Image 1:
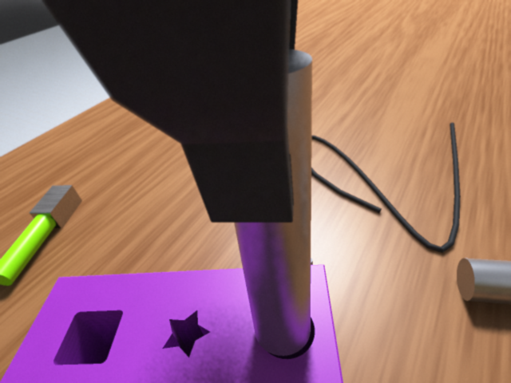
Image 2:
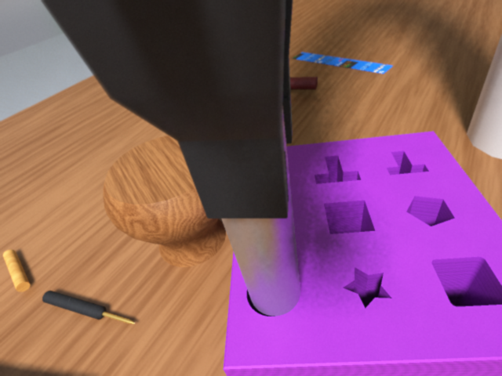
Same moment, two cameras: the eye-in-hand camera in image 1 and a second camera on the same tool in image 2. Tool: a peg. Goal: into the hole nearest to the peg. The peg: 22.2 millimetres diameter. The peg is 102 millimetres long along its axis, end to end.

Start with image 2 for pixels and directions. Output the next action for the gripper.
Swing the peg's rear end 5° away from the camera, pivoting on its leading end. Shift the peg 1.5 mm left. Then guide it straight in.
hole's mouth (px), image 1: (286, 329)
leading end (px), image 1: (282, 327)
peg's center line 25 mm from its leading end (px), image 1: (278, 289)
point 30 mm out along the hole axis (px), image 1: (281, 288)
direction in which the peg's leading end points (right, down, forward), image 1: [0.09, 0.79, 0.60]
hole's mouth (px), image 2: (271, 291)
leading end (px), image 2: (275, 290)
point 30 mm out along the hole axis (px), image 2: (263, 250)
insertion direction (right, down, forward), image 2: [0.13, 0.74, 0.66]
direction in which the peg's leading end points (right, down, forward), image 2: [0.14, 0.68, 0.72]
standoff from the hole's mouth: 1.1 mm
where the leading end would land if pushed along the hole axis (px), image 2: (275, 292)
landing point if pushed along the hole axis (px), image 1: (282, 329)
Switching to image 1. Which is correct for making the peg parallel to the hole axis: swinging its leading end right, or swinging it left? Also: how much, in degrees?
1° right
